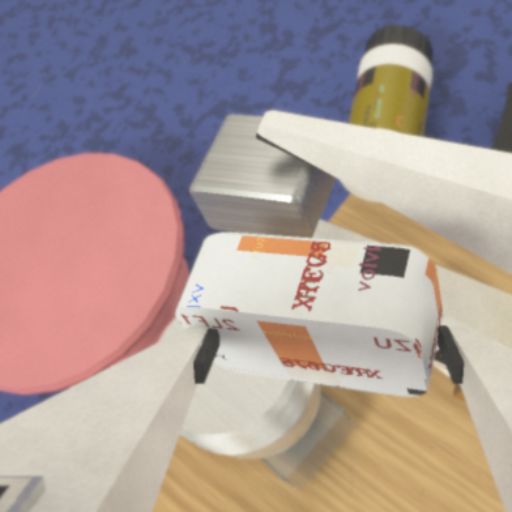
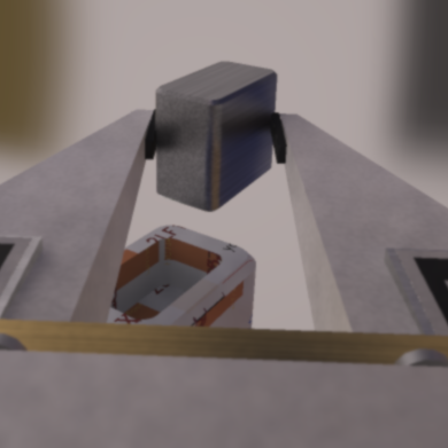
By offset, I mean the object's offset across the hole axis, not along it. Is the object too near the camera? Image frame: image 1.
No
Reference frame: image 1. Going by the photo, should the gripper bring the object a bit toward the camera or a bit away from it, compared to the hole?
A bit toward the camera, 9.3 mm.
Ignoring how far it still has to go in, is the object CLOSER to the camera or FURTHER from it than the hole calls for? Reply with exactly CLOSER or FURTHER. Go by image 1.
FURTHER
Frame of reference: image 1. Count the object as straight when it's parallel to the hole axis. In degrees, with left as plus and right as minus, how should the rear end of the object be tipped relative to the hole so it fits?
+3°
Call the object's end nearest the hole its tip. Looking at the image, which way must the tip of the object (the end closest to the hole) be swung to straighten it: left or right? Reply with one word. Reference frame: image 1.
right
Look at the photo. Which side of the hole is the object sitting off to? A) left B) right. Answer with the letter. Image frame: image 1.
A
